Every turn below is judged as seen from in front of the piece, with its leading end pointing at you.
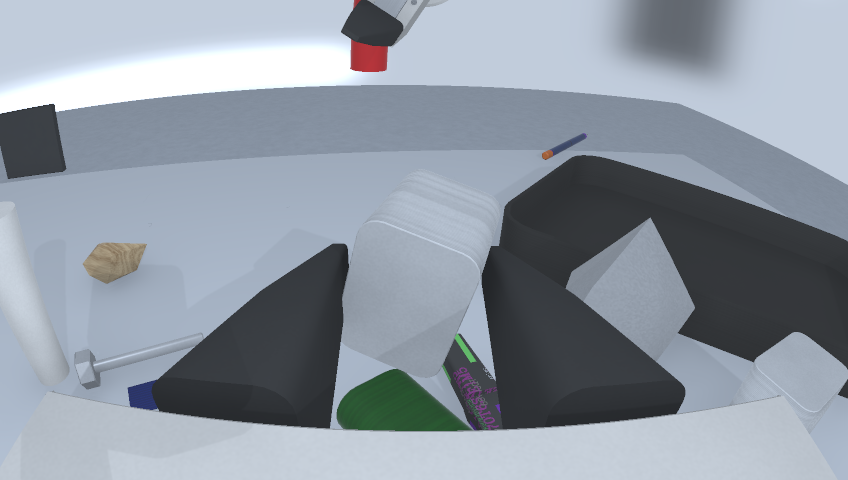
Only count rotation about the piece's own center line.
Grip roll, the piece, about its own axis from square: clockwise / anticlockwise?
anticlockwise
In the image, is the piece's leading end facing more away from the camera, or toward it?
away
